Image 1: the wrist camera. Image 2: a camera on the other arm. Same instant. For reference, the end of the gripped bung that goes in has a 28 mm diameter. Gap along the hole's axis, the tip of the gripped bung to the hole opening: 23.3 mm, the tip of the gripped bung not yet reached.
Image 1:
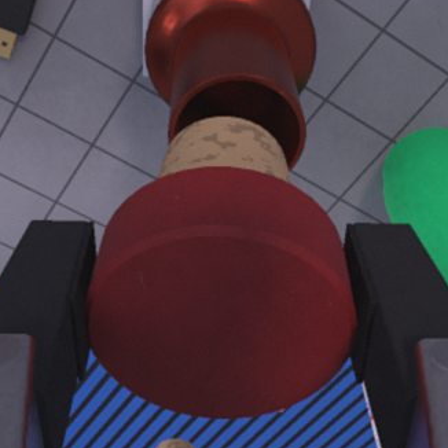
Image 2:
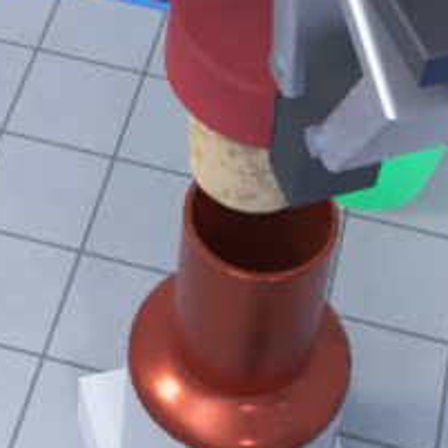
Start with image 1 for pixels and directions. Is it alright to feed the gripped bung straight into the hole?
Not yet. Tilt the gripped bung's rear end 3° to the right, pivoting on its tip. Move the gripped bung 0.31 cm to the right and 0.61 cm away from the viewer. Then guide it straight in.
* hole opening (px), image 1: (236, 138)
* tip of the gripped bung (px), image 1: (224, 170)
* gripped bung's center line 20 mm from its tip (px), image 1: (221, 235)
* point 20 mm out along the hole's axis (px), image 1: (240, 185)
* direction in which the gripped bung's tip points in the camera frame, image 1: [0.06, -0.55, 0.83]
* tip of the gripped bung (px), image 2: (251, 159)
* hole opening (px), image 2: (261, 213)
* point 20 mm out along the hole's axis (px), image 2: (271, 150)
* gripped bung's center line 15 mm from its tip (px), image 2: (262, 109)
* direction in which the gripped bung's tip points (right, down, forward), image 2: [-0.09, 0.70, 0.71]
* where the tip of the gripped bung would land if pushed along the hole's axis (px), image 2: (240, 233)
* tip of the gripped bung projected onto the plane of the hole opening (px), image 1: (221, 115)
